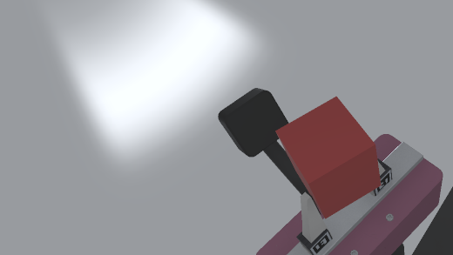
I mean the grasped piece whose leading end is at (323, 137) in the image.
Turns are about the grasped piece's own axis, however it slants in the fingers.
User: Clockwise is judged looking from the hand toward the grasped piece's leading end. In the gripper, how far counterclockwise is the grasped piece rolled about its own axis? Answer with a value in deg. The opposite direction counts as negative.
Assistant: 14
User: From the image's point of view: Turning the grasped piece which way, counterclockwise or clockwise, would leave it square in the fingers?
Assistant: Counterclockwise
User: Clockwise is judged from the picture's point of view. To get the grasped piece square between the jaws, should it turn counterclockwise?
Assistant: Yes
